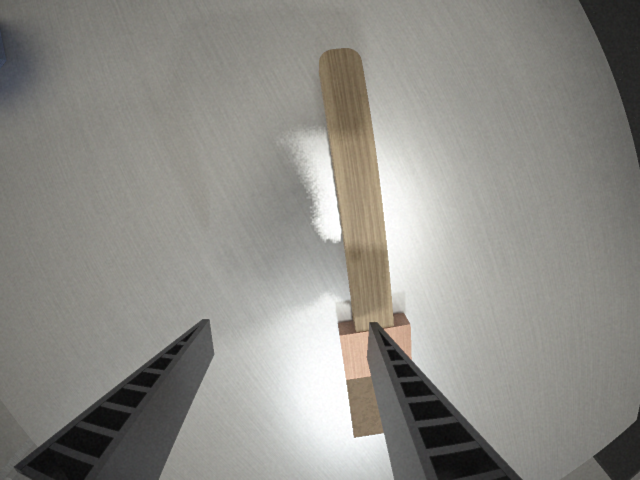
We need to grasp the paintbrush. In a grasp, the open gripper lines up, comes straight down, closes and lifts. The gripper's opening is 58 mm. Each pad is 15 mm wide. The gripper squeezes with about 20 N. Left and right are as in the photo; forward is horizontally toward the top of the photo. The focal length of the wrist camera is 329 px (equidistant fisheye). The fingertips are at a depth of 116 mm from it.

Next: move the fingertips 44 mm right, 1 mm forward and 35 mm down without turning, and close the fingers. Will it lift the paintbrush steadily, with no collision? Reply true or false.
true

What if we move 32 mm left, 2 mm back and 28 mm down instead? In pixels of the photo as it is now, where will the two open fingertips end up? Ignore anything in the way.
(167, 308) and (287, 313)

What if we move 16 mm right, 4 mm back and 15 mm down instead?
(261, 329) and (400, 329)
